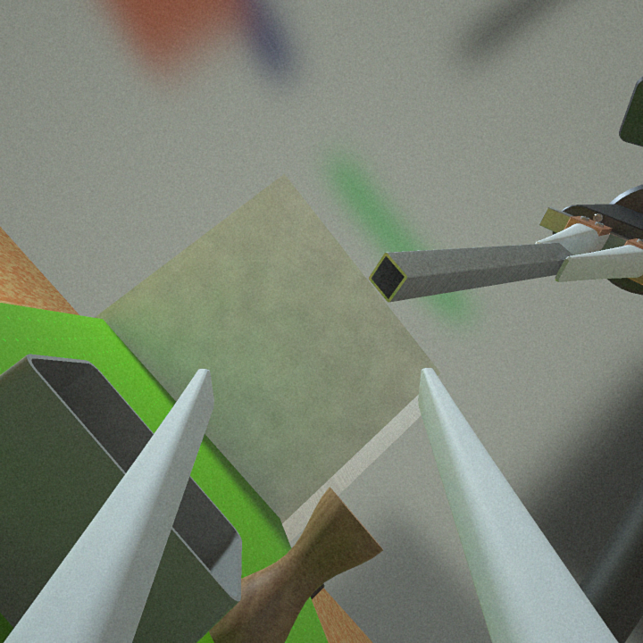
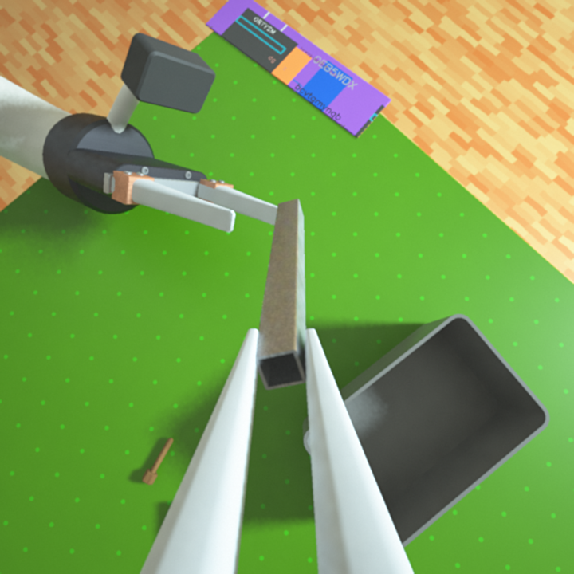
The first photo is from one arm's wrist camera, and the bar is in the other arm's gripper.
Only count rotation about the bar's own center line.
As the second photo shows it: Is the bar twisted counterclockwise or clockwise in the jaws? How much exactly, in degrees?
counterclockwise, 15°
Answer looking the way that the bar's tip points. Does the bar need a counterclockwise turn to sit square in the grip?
no
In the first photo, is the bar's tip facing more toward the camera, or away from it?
toward
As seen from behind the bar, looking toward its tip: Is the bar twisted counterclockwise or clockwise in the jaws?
counterclockwise
